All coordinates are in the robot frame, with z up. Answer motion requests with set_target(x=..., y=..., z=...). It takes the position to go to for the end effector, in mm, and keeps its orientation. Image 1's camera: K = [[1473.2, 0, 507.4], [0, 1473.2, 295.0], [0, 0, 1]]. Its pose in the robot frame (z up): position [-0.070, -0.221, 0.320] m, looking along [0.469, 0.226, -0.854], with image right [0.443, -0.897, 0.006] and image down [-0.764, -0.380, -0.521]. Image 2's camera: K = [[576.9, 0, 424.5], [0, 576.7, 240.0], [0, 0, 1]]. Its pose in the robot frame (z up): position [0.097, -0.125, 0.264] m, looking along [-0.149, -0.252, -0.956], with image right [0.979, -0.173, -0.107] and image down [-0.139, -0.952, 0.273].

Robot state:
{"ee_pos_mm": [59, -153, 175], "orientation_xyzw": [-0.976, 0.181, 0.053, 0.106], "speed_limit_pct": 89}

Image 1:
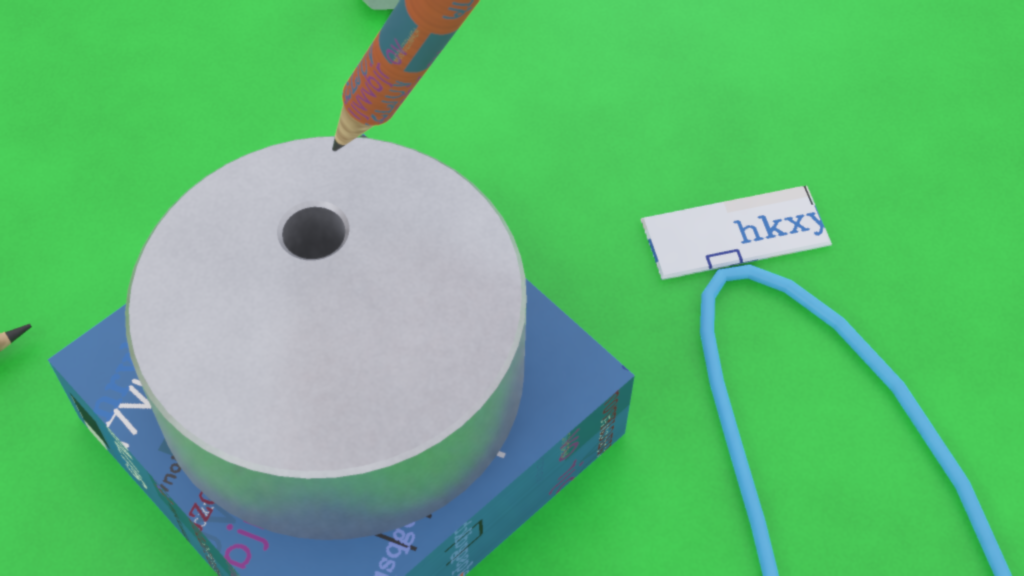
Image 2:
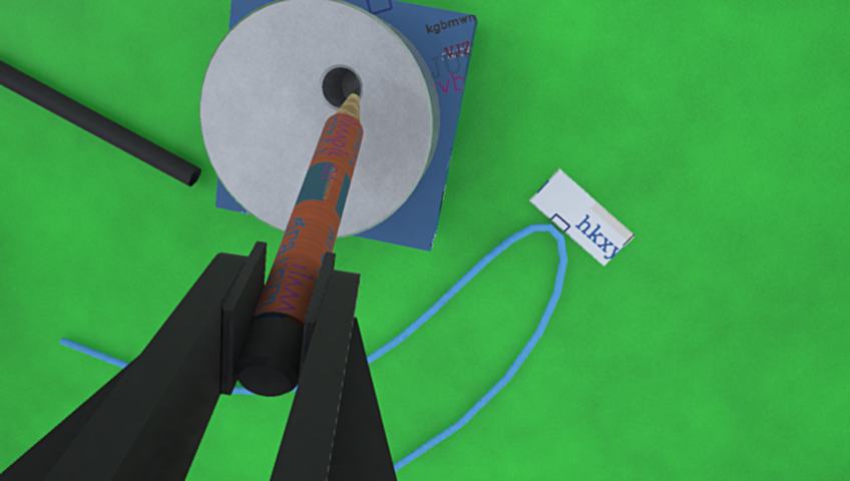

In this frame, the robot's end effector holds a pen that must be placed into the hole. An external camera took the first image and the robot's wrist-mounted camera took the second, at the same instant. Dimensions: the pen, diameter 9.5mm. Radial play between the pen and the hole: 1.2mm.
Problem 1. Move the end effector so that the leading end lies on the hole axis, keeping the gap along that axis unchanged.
set_target(x=51, y=-151, z=175)
